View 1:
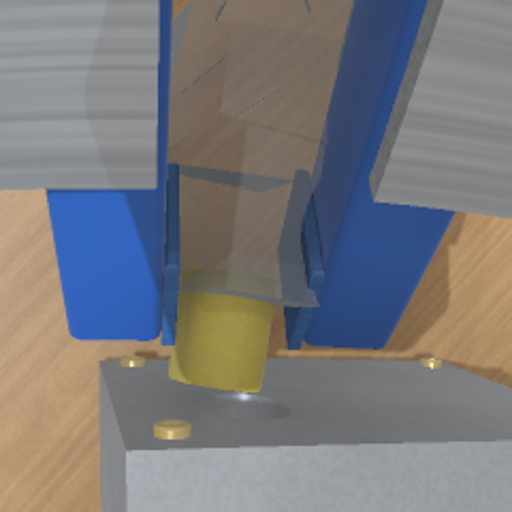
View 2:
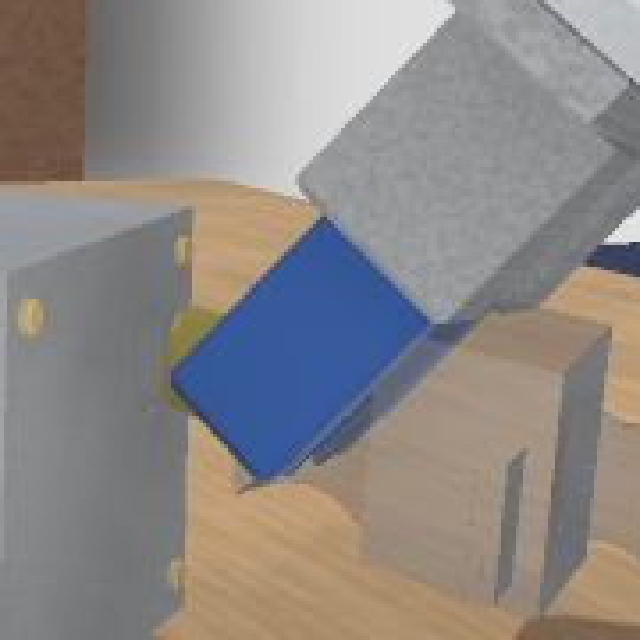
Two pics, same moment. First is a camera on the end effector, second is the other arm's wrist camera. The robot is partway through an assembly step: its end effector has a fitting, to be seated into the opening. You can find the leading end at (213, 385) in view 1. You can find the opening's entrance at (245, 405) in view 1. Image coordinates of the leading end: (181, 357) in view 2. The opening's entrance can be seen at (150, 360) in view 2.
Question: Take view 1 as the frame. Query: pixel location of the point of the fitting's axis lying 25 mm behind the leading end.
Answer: (239, 192)

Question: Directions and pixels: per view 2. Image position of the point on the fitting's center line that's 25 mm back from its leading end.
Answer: (364, 409)

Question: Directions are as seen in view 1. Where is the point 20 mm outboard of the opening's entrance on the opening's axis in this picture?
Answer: (250, 249)

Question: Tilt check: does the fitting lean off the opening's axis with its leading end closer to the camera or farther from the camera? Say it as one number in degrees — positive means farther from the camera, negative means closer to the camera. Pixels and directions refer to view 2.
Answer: 7

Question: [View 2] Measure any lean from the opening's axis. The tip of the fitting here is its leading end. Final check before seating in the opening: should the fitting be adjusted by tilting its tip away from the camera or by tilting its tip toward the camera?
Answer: It should be adjusted by tilting its tip 7° toward the camera.

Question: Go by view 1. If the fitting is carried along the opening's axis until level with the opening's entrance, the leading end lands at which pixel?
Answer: (212, 406)

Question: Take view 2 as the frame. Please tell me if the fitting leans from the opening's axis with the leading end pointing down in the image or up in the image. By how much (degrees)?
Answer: 9 degrees up

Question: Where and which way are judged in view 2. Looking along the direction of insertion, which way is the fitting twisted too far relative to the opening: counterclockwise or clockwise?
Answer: counterclockwise

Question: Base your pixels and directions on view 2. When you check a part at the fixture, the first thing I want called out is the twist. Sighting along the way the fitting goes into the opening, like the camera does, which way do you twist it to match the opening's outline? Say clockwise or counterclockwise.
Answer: clockwise

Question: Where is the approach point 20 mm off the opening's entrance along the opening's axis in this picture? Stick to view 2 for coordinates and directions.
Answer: (304, 378)

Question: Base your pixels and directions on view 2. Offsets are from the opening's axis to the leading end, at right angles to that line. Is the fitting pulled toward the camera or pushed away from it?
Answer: pushed

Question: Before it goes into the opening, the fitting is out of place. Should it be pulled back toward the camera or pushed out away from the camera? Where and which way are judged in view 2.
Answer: Pulled back

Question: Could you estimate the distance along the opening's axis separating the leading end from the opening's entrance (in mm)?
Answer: 2.8

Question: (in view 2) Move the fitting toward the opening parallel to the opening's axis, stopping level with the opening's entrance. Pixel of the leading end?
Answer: (161, 354)

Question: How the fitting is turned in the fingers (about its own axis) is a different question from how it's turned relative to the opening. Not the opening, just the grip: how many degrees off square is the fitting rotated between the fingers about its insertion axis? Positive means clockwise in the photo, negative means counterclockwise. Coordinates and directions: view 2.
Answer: -17°

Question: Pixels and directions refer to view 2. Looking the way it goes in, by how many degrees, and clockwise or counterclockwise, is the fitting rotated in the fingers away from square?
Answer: It's rotated 17° counterclockwise away from square.

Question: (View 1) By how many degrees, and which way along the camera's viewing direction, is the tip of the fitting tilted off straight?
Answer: 9° toward the camera

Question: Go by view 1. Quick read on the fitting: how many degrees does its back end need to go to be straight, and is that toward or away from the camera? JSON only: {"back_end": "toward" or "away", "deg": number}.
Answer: {"back_end": "toward", "deg": 9}
